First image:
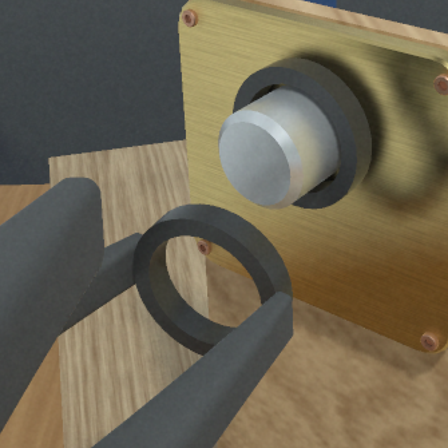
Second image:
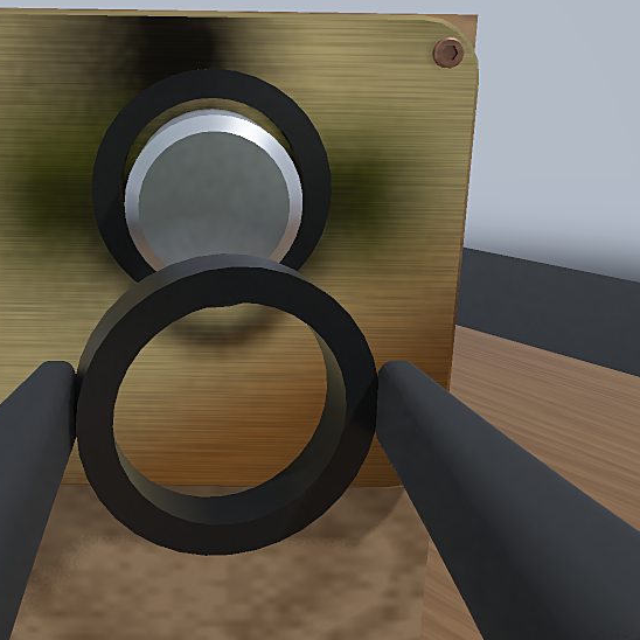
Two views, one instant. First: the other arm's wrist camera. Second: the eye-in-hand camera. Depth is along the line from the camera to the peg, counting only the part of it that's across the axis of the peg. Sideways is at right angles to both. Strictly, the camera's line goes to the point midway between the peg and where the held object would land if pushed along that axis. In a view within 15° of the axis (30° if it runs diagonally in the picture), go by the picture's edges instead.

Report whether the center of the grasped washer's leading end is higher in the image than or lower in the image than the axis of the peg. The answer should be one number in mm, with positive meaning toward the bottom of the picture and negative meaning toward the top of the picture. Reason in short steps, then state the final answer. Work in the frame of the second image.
Leading end at (219, 395), peg at (214, 207)
Gap along the axis ≈ 14.3 mm
Pushed straight on, it lands at (216, 357)
Its miss has a component of 149.2 px toward the bottom of the picture
Scale that way ≈ 7.03 px/mm
Offset = 149.2 / 7.03 = 21.2 mm
Answer: 21.2

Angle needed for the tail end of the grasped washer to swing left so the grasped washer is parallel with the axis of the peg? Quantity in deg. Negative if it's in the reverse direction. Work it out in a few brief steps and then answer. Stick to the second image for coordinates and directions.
Leading end at (219, 395)
10 mm back along its center line: (239, 429)
If it were straight, that would be at (222, 428)
The difference has a component of 16.5 px right
At about 8.85 px/mm, that's 16.5 / 8.85 = 1.9 mm
Its tail end leans asin(1.9 / 10) = 11° that way, so its leading end points left
Answer: 11
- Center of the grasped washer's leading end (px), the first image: (219, 274)
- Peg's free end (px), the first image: (254, 164)
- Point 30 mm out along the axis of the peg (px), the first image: (160, 224)
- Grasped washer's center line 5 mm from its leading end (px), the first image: (208, 287)
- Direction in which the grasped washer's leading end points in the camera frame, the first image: [0.39, -0.39, 0.83]
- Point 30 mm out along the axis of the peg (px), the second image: (222, 256)
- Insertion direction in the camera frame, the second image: [0.00, -0.25, 0.97]
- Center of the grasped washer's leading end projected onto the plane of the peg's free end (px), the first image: (259, 244)

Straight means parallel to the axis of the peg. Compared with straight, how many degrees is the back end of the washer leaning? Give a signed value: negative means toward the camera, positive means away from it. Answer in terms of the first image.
-7°

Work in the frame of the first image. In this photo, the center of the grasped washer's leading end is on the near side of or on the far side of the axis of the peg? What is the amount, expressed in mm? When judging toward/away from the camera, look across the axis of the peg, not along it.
Far side, 14.2 mm

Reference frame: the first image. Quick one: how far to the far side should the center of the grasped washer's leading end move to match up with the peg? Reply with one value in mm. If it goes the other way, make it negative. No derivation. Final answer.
-14.2
